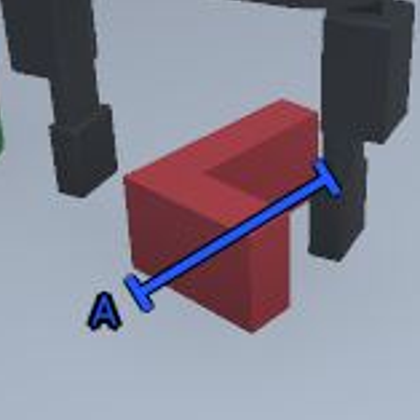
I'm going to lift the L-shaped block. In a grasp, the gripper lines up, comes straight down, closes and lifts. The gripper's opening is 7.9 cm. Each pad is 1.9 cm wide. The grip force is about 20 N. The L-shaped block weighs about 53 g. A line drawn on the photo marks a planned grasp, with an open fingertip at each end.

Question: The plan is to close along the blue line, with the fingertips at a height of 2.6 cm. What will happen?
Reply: It's held firmly, and lifts cleanly.
